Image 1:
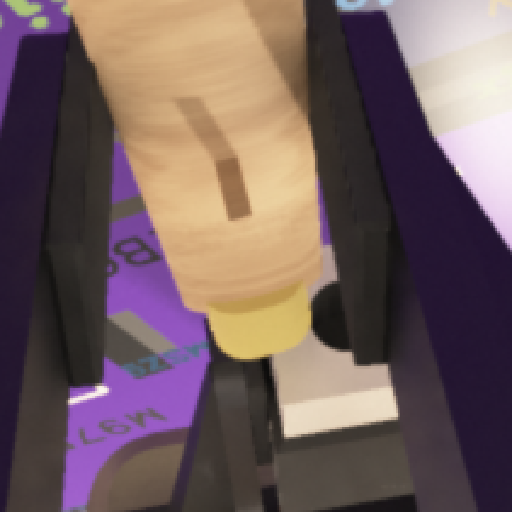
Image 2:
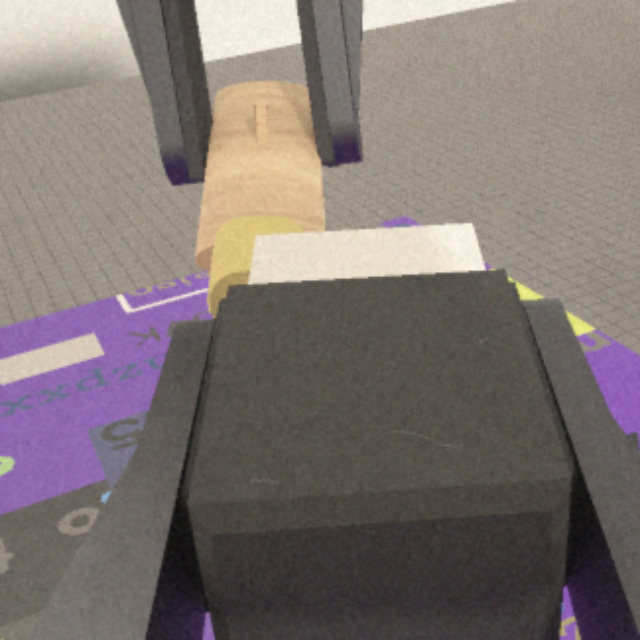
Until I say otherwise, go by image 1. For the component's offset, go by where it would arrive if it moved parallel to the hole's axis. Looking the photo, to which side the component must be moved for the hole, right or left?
Right
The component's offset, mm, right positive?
-12.2 mm
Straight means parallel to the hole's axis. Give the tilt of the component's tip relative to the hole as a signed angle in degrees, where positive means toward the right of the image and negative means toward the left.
+3°
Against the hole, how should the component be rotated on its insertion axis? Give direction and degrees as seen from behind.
Clockwise 3°
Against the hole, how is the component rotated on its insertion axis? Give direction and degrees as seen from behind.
Anticlockwise 3°
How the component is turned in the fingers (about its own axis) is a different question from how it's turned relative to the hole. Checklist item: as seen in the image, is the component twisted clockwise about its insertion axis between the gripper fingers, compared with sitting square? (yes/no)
No
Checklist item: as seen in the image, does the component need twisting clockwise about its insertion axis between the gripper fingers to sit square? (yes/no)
Yes
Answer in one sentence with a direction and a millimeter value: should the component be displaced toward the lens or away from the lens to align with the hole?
It should be displaced 2.6 mm away from the lens.
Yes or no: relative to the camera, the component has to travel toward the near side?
No
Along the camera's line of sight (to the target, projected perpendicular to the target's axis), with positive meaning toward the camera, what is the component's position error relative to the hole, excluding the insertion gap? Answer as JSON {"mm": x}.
{"mm": 2.6}
